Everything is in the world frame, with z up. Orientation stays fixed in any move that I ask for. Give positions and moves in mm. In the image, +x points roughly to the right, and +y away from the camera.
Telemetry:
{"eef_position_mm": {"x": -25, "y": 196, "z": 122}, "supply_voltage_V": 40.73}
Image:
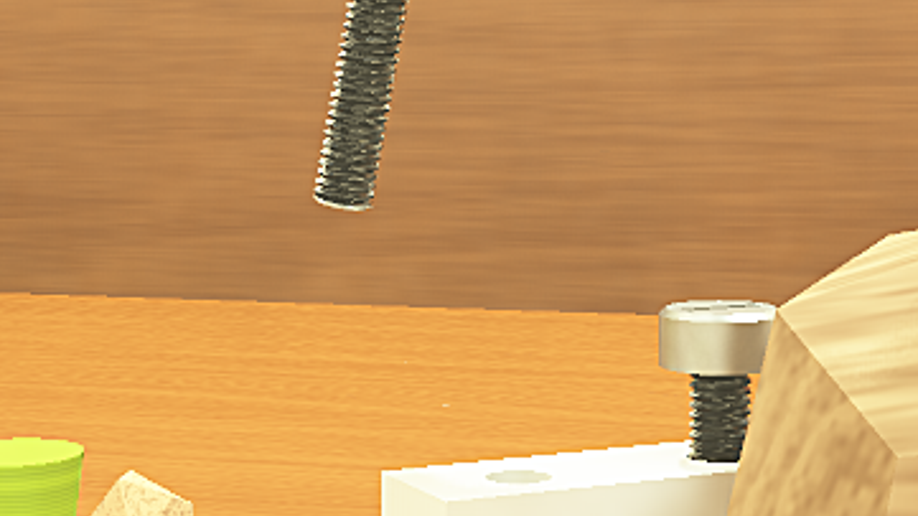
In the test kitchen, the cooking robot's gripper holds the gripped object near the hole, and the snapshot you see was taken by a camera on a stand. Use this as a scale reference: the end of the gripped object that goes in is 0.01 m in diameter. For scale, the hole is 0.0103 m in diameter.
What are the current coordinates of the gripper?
{"x": -25, "y": 196, "z": 122}
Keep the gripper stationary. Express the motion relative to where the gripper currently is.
{"x": 0, "y": 0, "z": 0}
